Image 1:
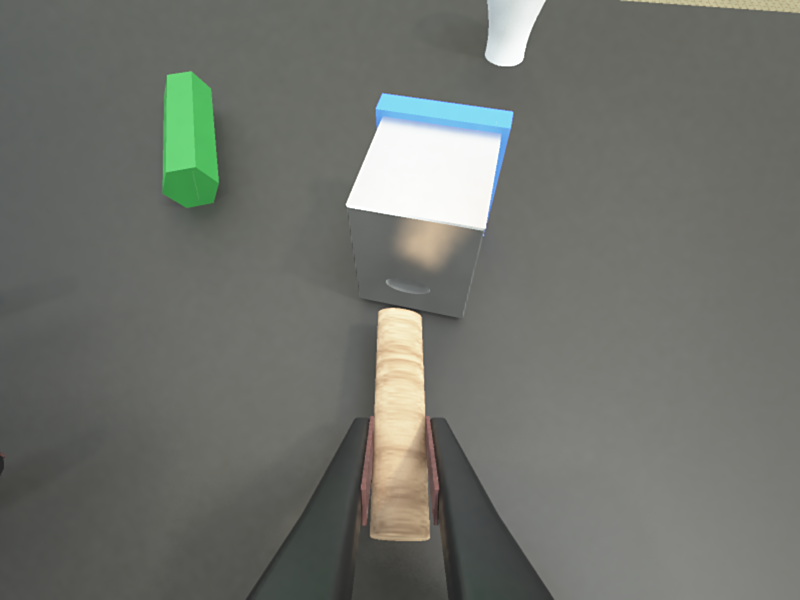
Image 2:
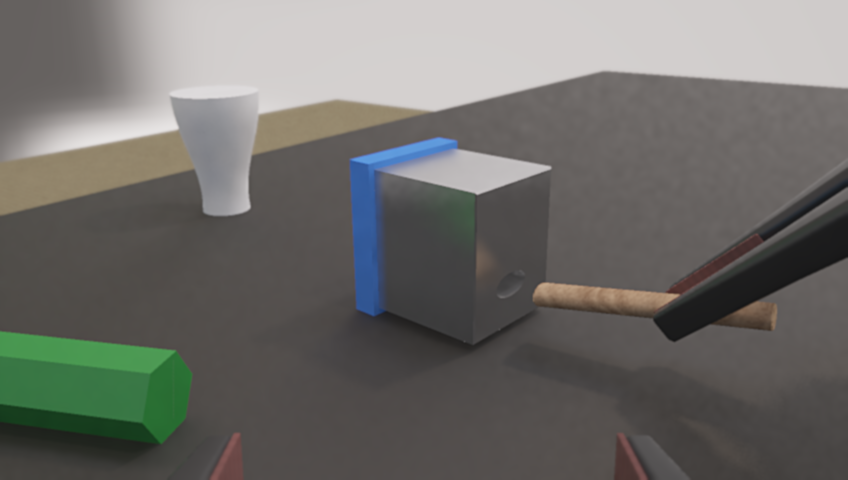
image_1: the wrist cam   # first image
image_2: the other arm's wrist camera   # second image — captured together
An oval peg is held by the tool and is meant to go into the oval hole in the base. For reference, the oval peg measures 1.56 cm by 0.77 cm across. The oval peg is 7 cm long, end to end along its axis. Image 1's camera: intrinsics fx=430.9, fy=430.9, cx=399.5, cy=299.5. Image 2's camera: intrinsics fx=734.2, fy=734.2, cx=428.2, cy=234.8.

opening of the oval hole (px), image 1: (407, 286)
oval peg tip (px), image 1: (399, 314)
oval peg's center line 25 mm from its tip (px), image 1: (399, 378)
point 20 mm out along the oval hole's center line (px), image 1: (394, 333)
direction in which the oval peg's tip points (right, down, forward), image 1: [0.00, -0.78, 0.62]
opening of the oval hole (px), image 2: (510, 283)
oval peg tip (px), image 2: (541, 294)
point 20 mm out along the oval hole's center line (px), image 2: (561, 300)
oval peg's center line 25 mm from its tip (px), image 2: (616, 301)
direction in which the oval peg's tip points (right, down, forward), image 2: [-0.87, -0.05, 0.48]
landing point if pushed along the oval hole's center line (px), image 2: (510, 284)
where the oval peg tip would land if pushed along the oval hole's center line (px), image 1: (407, 286)
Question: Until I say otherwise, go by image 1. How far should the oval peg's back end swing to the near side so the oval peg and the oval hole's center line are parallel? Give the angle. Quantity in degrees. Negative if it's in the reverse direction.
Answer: -8
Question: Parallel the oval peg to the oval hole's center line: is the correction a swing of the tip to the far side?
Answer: no
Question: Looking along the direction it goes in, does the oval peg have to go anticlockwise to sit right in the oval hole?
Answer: Yes
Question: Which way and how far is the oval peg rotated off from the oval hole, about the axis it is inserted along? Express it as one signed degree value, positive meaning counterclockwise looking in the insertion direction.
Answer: -13°
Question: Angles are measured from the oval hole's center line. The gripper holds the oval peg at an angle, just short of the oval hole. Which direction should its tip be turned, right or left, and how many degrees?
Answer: Right, 12 degrees
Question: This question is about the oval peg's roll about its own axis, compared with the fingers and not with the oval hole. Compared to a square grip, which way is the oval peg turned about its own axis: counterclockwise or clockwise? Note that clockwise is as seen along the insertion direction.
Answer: clockwise
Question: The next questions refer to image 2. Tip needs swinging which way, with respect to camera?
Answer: Away from the camera.
